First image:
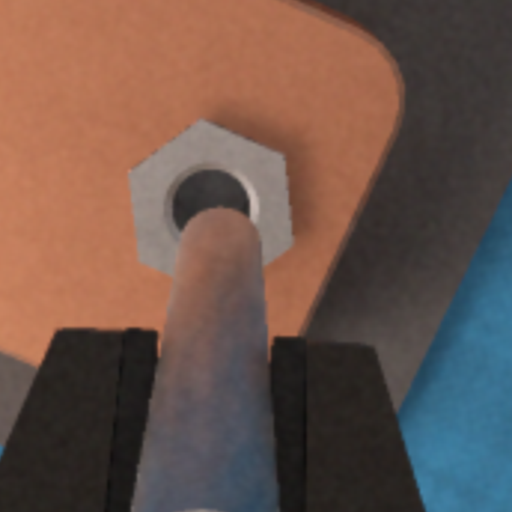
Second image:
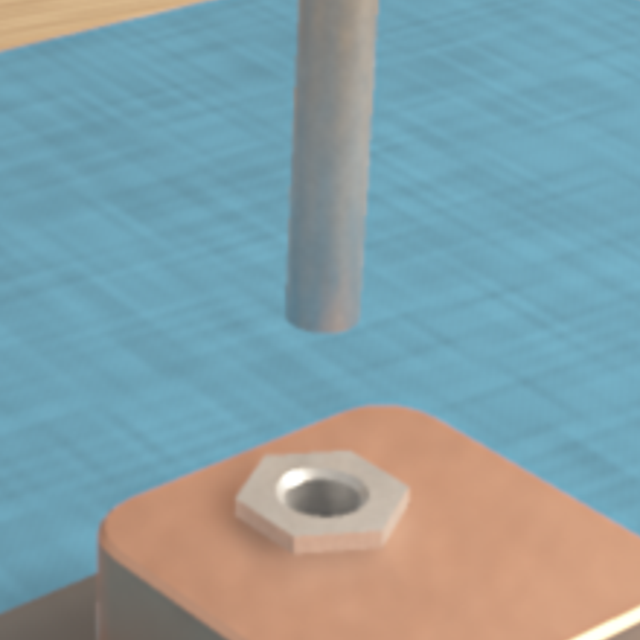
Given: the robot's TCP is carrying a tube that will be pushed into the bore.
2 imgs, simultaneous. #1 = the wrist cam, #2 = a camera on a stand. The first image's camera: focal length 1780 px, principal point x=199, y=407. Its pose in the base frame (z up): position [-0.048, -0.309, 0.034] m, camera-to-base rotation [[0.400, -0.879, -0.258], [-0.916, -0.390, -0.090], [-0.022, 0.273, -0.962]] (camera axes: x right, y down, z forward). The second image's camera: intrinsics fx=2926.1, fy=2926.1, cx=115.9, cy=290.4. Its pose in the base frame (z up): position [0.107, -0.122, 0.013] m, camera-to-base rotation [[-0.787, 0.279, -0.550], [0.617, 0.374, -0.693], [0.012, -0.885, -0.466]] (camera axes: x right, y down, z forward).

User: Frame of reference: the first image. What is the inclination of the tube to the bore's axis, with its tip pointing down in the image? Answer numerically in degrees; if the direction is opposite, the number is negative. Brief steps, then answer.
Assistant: Tip at x=220, y=248
50 mm back along its center line: x=212, y=388
If it were straight, that would be at x=212, y=388
The difference has a component of 0.1 px up in the image
At about 14.39 px/mm, that's 0.1 / 14.39 = 0.0 mm
Its rear end leans asin(0.0 / 50) = 0° that way
So: 0
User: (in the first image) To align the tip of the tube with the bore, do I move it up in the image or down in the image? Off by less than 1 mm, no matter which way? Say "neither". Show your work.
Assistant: Tip at x=220, y=248, bore at x=211, y=209
Gap along the axis ≈ 21.2 mm
Pushed straight in, it lands at x=222, y=211
Its miss has a component of 1.8 px down in the image
Scale that way ≈ 9.4 px/mm
Offset = 1.8 / 9.4 = 0.2 mm
So: neither
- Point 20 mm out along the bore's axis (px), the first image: x=207, y=244
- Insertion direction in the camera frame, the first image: [0.02, -0.27, 0.96]
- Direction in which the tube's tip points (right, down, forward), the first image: [0.02, -0.27, 0.96]
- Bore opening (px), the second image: x=322, y=492
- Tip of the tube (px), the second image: x=322, y=315
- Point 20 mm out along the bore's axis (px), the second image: x=331, y=329
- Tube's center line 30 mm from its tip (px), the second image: x=335, y=50
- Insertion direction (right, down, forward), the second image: [-0.01, 0.88, 0.47]
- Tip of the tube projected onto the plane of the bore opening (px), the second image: x=313, y=488
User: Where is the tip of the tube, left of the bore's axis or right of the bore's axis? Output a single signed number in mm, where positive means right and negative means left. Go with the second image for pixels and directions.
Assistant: -1.0
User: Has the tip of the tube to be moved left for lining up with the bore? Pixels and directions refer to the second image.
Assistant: No
